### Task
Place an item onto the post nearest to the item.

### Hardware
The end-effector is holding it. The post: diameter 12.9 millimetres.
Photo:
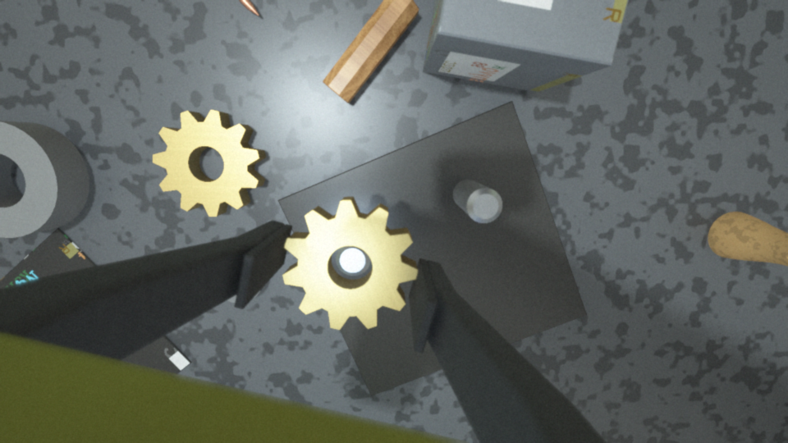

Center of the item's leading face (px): (352, 259)
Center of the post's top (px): (352, 260)
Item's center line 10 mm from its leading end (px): (349, 267)
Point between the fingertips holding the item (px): (351, 261)
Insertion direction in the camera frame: [0.00, -0.19, 0.98]
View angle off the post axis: 18°
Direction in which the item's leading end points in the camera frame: [0.00, -0.19, 0.98]
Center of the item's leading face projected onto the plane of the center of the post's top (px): (353, 257)
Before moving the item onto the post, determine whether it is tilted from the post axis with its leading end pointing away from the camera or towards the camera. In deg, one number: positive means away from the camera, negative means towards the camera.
0
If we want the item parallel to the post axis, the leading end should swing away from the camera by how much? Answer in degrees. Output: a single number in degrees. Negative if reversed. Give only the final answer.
0
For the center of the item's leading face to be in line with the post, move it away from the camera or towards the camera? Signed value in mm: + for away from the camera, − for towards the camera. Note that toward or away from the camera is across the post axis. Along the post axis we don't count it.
1.2
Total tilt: 0°
